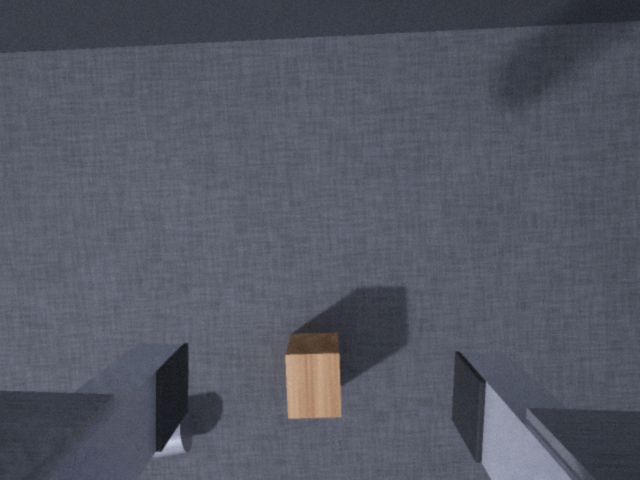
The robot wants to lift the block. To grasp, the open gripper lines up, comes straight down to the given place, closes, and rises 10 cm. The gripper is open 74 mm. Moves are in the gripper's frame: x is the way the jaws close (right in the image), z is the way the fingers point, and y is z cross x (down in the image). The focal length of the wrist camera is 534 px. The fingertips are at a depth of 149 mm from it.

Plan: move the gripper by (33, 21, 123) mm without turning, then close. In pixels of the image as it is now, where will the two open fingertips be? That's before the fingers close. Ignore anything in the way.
(313, 339) and (458, 344)

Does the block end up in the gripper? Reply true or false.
false

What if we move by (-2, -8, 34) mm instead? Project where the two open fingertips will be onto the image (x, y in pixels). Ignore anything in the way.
(209, 322) and (425, 328)

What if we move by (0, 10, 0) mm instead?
(188, 411) and (451, 419)
